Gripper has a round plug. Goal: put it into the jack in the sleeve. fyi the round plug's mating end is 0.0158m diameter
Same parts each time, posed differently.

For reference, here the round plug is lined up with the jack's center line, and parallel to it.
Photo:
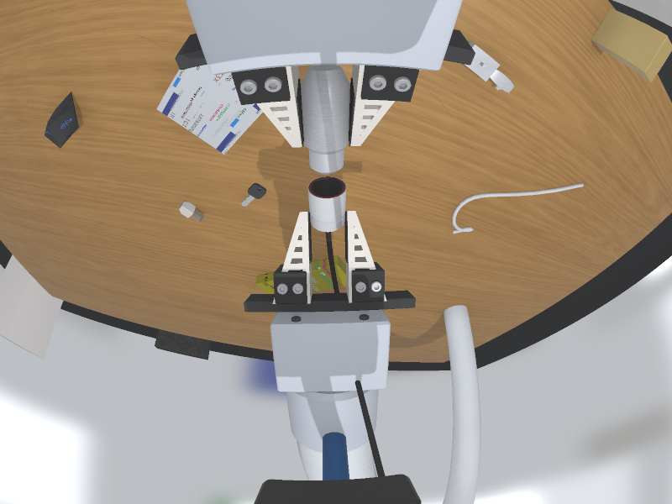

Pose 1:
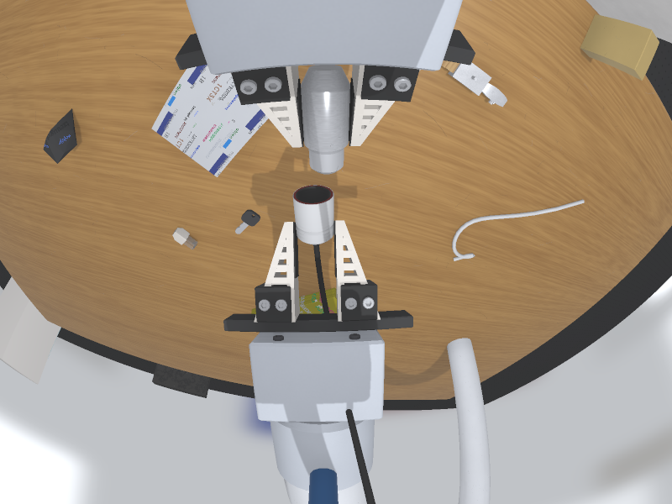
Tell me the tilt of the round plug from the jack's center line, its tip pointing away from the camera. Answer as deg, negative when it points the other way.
8

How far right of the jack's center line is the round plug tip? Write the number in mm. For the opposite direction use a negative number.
6.7
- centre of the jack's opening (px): x=313, y=194
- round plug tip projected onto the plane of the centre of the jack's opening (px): x=327, y=186

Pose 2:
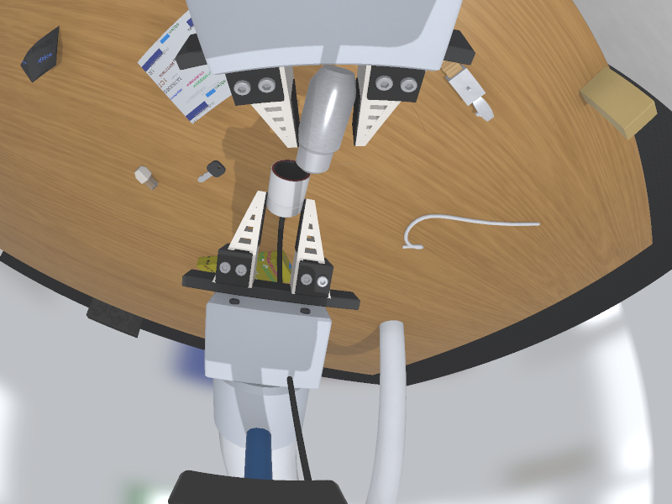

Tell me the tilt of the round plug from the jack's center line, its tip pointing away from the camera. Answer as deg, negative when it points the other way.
0

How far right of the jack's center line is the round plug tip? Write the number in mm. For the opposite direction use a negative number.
9.1
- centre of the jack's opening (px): x=291, y=170
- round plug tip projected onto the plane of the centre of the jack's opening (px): x=309, y=173

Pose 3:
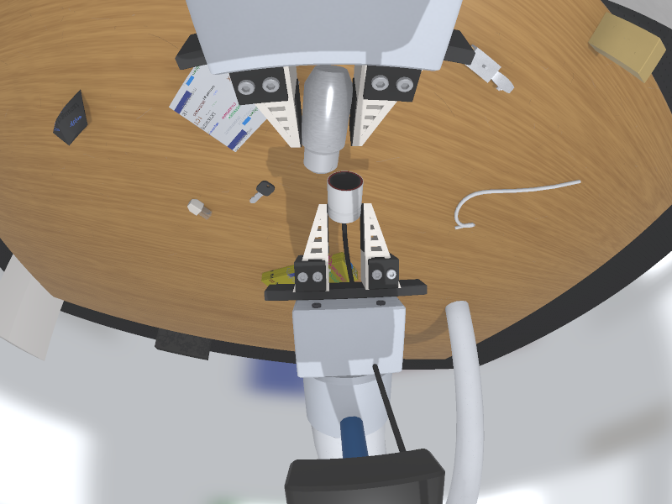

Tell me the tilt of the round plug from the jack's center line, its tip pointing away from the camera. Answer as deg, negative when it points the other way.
2

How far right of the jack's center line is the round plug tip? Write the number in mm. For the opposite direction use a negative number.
-12.4
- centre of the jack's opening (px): x=345, y=180
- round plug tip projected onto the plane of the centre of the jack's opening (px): x=321, y=191

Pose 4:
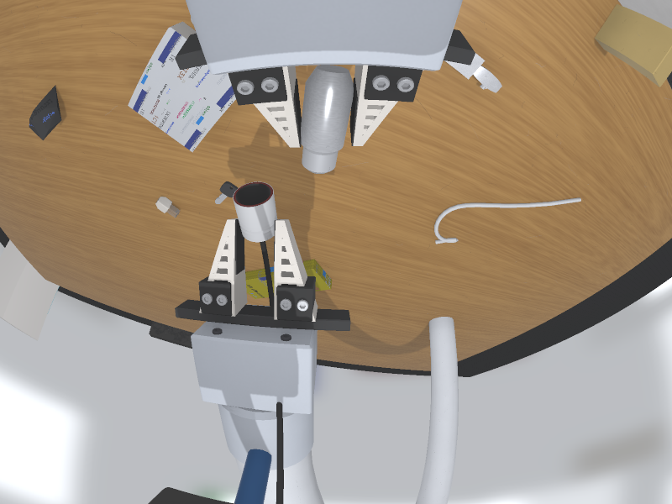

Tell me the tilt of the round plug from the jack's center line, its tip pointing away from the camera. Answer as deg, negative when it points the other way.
2

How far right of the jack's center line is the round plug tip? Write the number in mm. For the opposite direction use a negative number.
31.1
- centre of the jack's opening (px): x=253, y=193
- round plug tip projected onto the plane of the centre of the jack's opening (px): x=318, y=176

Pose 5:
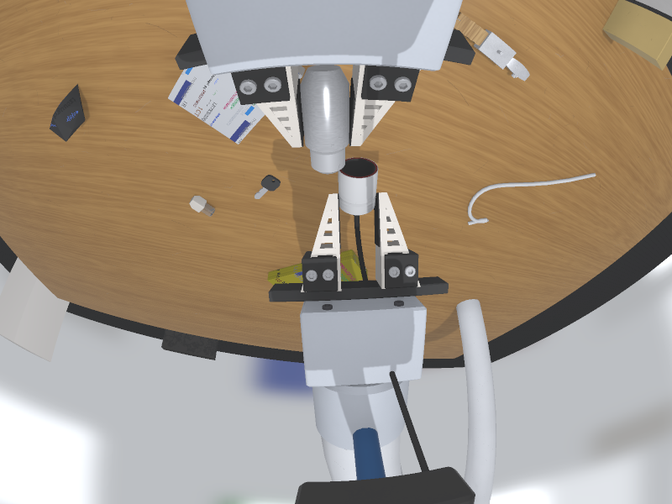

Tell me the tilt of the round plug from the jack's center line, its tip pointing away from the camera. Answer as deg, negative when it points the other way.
1

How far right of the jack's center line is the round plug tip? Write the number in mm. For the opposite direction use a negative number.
-14.0
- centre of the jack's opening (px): x=358, y=167
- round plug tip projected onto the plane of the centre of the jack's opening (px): x=328, y=168

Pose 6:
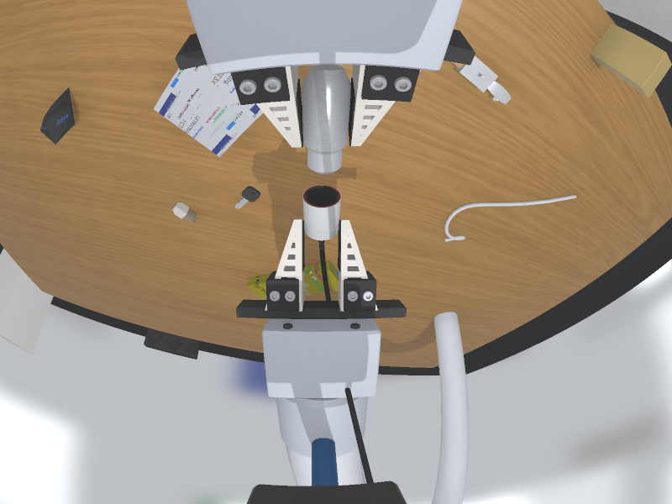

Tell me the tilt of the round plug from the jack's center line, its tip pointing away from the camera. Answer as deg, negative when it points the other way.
0

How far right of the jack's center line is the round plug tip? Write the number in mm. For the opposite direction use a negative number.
0.9
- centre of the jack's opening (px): x=321, y=195
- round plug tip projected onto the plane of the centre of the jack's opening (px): x=323, y=193

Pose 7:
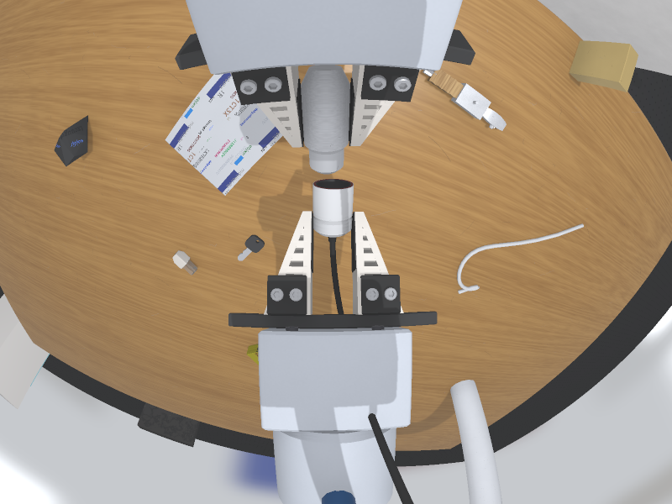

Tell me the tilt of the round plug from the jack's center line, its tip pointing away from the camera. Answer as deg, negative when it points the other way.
20

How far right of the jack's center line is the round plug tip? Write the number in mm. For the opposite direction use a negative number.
-3.2
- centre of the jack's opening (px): x=333, y=183
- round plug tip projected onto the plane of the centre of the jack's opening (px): x=326, y=181
